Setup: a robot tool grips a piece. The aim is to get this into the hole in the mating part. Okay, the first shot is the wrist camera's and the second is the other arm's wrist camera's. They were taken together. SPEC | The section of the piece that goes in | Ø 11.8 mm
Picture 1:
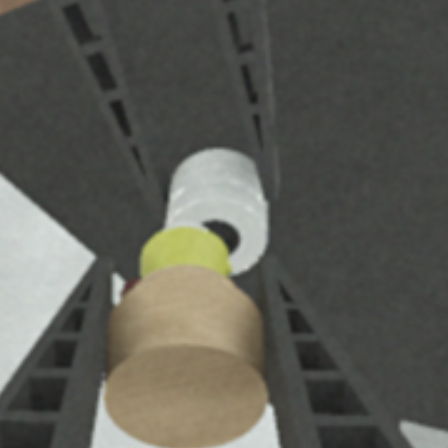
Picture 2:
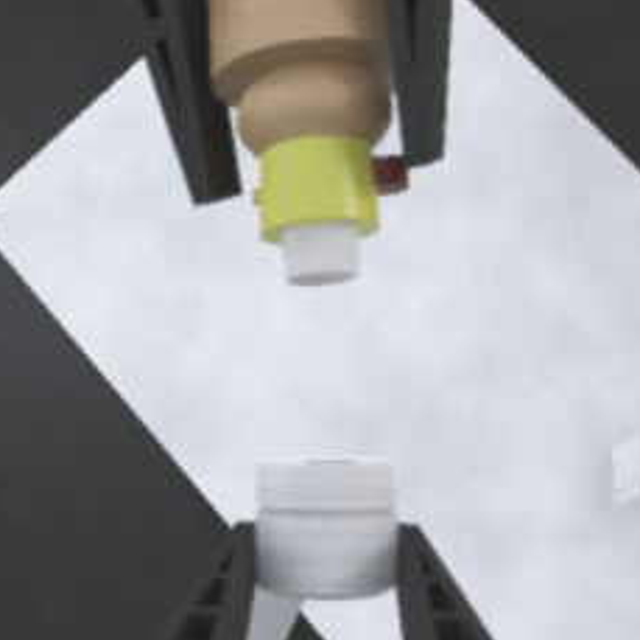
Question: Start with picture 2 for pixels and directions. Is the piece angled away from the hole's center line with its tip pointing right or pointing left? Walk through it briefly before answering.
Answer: Tip at (322, 279)
30 mm back along its center line: (311, 75)
If it were straight, that would be at (324, 73)
The difference has a component of 12.5 px left
At about 6.6 px/mm, that's 12.5 / 6.6 = 1.9 mm
Its back end leans asin(1.9 / 30) = 4° that way, so its tip points right
=> Right
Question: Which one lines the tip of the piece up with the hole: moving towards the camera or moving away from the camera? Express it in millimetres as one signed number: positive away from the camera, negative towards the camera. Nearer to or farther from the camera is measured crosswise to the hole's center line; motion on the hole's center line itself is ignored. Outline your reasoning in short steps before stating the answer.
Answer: Picture 2: tip at (322, 279), hole at (327, 460)
Picture 1: tip at (185, 240), hole at (215, 239)
Let g be the gap along the axis, d the offset away from picture 2's camera, and s the offset to the right in picture 2
s ≈ -1.2 mm
In picture 2 it looks 27.9 mm out along the axis: 1.0 g + 0.02 d = 27.9
In picture 1 it looks 0.7 mm out along the axis: 0.63 g + 0.73 d + 0.26 s = 0.7
Solving: g = 28.4 mm, d = -23.1 mm
=> +23.1
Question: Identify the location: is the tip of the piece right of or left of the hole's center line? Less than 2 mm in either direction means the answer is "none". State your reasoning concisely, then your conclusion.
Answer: Tip at (322, 279), hole at (327, 460)
Gap along the axis ≈ 28.4 mm
Pushed straight in, it lands at (320, 463)
Its miss has a component of 6.9 px left
Scale that way ≈ 5.83 px/mm
Offset = 6.9 / 5.83 = 1.2 mm
=> none
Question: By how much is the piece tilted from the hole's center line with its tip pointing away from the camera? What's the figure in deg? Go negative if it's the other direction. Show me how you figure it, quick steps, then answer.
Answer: Tip at (322, 279)
30 mm back along its center line: (311, 75)
If it were straight, that would be at (324, 73)
The difference has a component of 1.4 px away from the camera
At about 2.47 px/mm, that's 1.4 / 2.47 = 0.6 mm
Its back end leans asin(0.6 / 30) = 1° that way, so its tip points towards the camera
=> -1
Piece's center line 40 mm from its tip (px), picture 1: (184, 374)
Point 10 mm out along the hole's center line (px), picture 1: (213, 264)
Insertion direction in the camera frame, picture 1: [0.13, -0.68, 0.72]
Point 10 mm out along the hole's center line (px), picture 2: (327, 404)
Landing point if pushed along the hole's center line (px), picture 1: (192, 168)
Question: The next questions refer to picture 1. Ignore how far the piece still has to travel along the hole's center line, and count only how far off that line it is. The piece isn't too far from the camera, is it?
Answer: No, it isn't.
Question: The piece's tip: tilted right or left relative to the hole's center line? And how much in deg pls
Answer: Left, 4°
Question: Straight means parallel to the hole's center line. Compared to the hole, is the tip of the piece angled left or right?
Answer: Left.
